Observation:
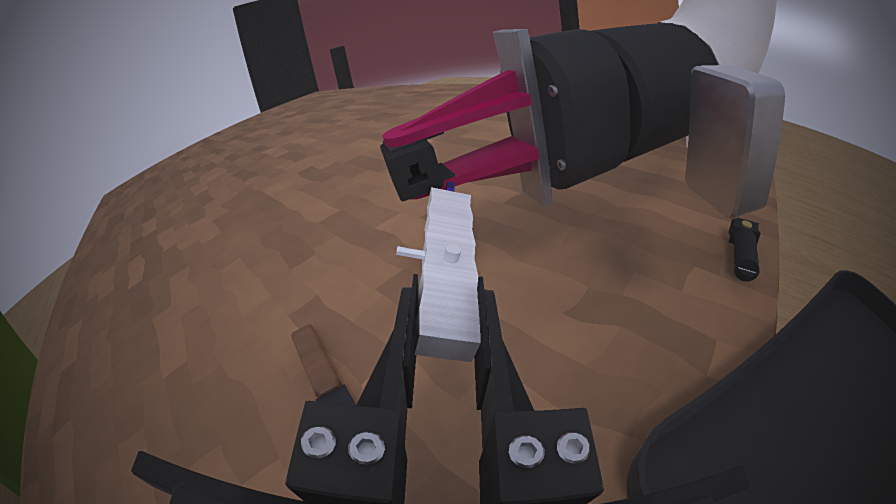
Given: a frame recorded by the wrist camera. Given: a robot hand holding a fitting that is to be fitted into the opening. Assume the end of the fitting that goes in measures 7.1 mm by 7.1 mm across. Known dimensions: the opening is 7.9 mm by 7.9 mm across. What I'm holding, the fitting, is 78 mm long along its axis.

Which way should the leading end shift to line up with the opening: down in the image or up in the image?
up
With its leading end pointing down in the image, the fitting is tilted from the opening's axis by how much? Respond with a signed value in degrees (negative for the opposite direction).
-4
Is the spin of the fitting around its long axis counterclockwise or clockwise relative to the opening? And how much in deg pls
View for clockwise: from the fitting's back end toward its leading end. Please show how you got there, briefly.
Across its leading end, its midline runs from (440, 187) to (457, 190)
Matched to the opening, that would run from (440, 190) to (457, 187)
So it's rolled about 26° clockwise
Final answer: clockwise, 26°
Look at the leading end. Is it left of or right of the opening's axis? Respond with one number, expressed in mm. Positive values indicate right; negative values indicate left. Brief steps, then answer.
Leading end at (449, 189), opening at (416, 174)
Gap along the axis ≈ 1.5 mm
Pushed straight in, it lands at (447, 187)
Its miss has a component of 31.3 px right
Scale that way ≈ 2.48 px/mm
Offset = 31.3 / 2.48 = 12.6 mm
Final answer: 12.6
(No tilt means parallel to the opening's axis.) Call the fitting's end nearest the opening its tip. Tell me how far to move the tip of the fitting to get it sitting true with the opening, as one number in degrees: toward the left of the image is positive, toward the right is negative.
17°
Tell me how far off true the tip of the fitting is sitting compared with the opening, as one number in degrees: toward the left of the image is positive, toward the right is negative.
-17°
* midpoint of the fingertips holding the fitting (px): (447, 300)
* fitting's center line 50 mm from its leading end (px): (447, 270)
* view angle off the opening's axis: 24°
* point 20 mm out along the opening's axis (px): (429, 194)
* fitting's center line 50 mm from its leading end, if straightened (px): (499, 256)
